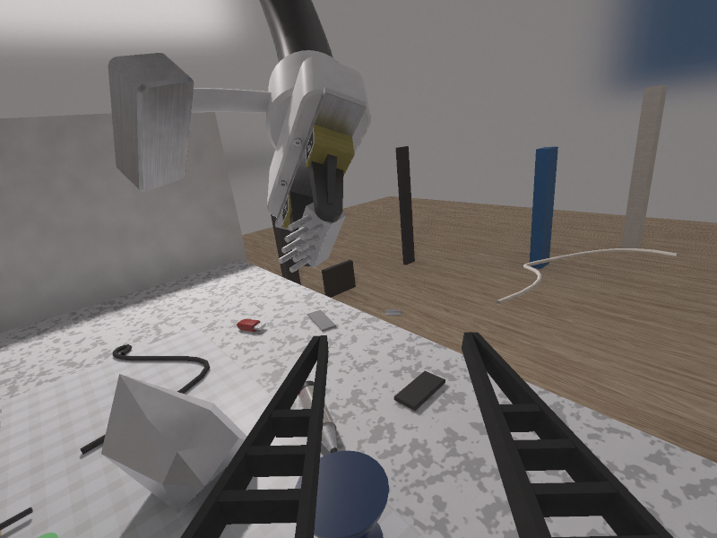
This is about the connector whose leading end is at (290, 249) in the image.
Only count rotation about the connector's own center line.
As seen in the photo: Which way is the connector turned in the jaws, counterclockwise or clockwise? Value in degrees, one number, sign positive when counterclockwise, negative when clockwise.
7
